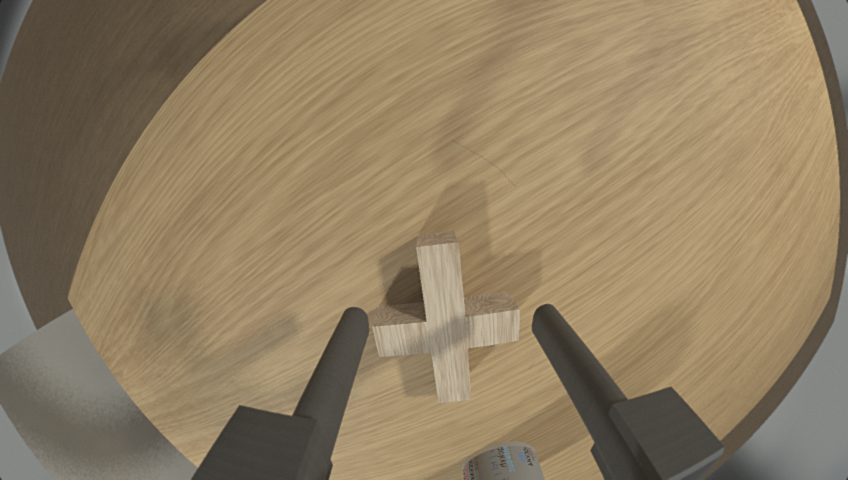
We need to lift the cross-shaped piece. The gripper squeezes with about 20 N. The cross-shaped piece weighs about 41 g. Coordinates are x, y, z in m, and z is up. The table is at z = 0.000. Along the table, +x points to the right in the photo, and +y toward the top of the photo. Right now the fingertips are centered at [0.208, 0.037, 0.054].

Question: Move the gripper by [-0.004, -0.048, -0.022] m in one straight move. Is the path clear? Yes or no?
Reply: Yes

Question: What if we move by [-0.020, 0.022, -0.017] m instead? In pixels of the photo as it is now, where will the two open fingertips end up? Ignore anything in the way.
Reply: [326, 255] and [478, 254]

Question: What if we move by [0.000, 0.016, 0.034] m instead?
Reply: [344, 334] and [574, 328]

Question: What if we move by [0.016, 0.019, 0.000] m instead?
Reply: [410, 279] and [575, 275]

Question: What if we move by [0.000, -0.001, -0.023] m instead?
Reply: [377, 300] and [516, 299]

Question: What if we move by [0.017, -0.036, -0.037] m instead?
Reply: [416, 346] and [530, 342]

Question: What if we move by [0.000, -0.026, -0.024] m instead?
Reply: [381, 344] and [509, 342]

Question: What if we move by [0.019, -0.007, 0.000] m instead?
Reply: [417, 338] and [569, 330]

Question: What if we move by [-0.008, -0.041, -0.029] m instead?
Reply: [369, 360] and [489, 360]
